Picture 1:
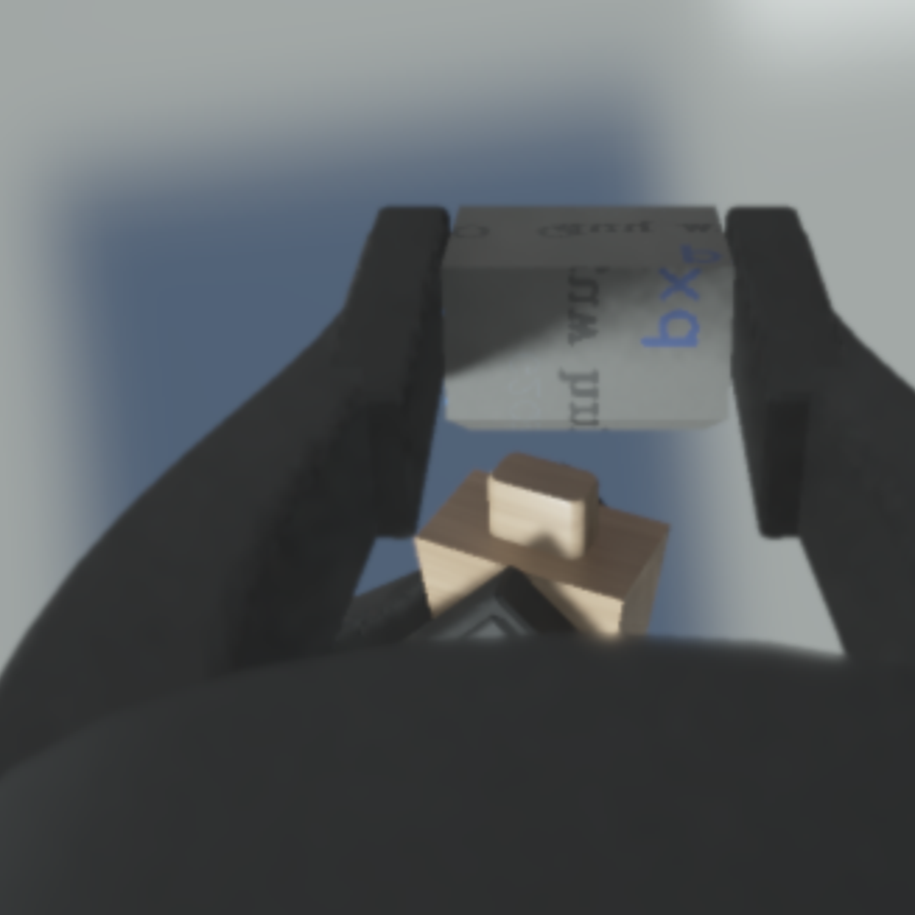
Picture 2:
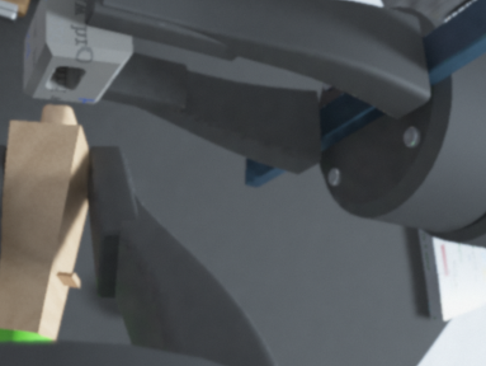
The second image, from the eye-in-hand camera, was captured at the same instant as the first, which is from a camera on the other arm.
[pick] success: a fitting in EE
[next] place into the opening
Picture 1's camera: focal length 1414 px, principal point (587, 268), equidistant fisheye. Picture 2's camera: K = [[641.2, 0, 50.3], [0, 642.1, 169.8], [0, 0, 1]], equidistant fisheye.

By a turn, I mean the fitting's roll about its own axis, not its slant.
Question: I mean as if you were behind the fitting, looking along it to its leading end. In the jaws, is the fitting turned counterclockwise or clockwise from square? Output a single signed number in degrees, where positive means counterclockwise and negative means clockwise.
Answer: 10.9

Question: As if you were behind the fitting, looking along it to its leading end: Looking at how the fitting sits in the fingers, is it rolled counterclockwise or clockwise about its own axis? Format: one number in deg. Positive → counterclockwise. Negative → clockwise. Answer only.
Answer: 10.9

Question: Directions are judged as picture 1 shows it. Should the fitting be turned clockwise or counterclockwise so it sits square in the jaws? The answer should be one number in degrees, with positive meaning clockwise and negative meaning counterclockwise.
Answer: -10.9
